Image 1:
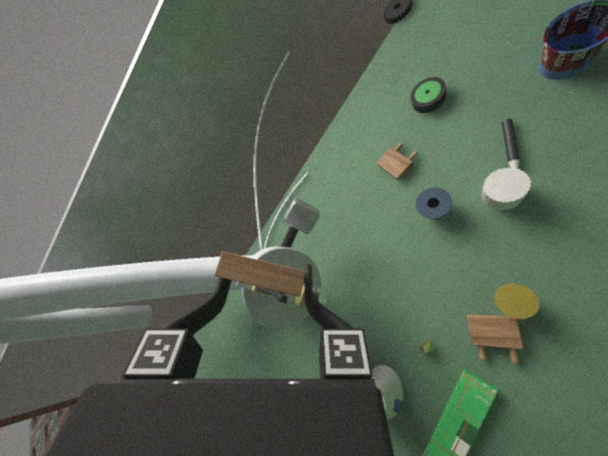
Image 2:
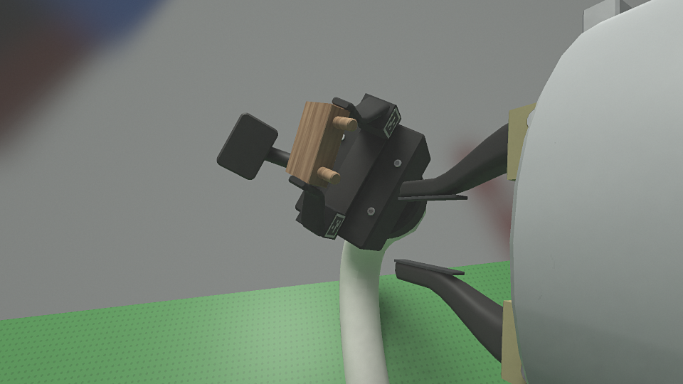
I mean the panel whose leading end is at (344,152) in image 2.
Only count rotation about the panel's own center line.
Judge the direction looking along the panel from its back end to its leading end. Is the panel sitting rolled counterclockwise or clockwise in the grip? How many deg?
clockwise, 13.2 deg
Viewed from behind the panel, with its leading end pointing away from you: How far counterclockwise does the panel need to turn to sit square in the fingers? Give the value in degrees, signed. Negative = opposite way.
13.2
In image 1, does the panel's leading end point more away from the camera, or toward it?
away
